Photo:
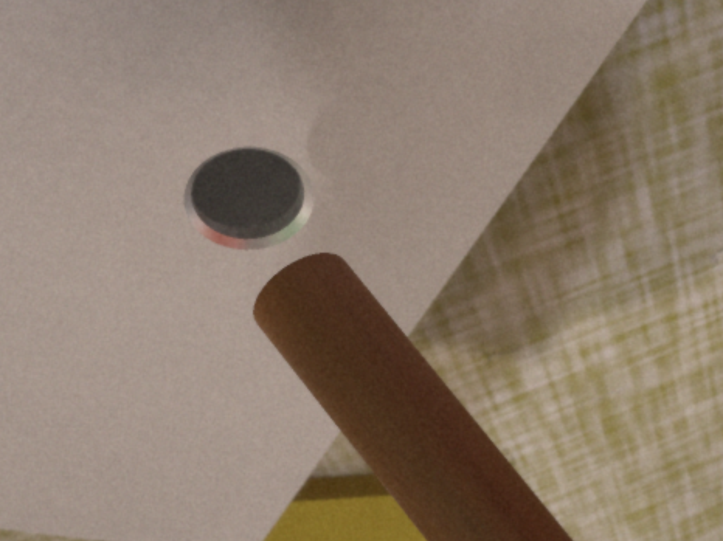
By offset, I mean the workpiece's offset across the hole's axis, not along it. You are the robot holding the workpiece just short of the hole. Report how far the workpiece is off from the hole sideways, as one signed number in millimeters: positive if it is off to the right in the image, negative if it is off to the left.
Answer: +2.0 mm
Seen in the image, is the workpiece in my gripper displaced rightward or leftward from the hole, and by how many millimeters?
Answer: Rightward, 2.0 mm
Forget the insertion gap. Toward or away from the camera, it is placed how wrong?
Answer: Too much toward the camera
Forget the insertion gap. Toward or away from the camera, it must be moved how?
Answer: Away from the camera
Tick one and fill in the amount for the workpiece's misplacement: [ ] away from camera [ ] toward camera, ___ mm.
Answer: Toward camera, 6.3 mm
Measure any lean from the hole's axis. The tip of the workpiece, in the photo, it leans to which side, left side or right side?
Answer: left
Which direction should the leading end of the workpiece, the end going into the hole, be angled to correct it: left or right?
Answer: right
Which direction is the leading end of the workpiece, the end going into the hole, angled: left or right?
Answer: left
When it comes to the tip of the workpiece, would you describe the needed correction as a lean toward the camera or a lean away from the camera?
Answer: Away
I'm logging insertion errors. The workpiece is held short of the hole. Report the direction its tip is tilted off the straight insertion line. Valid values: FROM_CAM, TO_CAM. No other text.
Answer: TO_CAM
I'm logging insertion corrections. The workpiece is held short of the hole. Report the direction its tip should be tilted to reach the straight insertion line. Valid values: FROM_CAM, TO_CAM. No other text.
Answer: FROM_CAM
